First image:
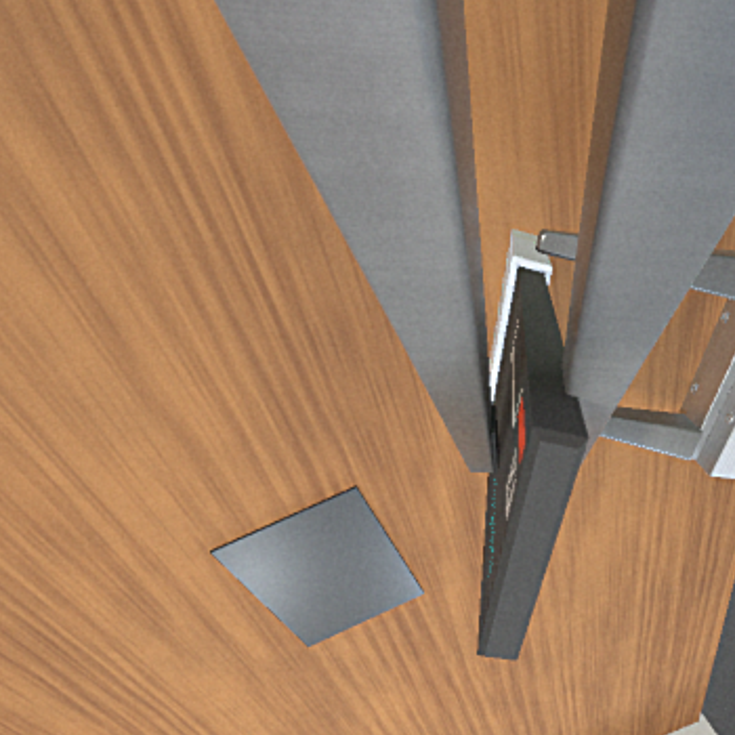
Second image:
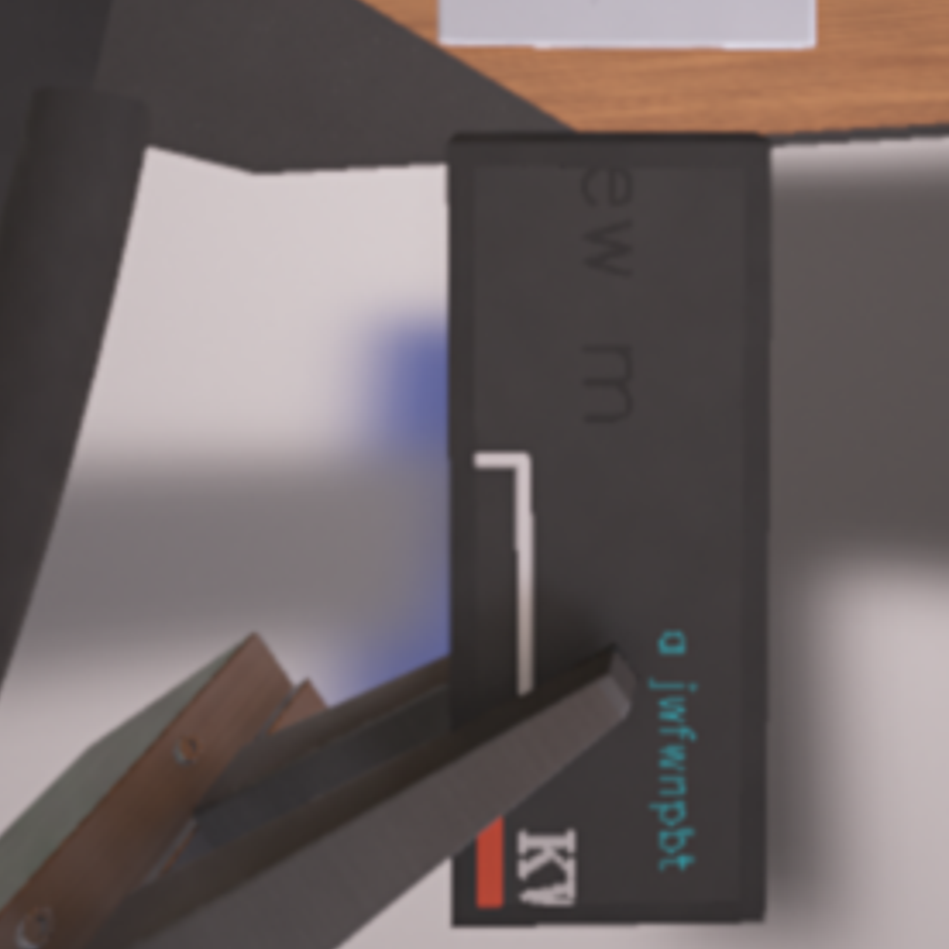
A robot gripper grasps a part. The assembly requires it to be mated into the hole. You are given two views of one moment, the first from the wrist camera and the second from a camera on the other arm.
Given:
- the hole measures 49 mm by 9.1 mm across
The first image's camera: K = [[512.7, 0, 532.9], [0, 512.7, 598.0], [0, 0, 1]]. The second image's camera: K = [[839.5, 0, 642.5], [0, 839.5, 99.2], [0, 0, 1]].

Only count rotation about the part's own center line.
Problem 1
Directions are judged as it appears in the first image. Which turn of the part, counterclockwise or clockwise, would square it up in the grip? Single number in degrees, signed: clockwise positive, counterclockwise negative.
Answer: -11

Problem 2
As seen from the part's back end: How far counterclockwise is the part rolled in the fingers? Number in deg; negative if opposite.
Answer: -11

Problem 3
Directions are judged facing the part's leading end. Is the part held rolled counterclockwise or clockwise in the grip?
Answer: counterclockwise
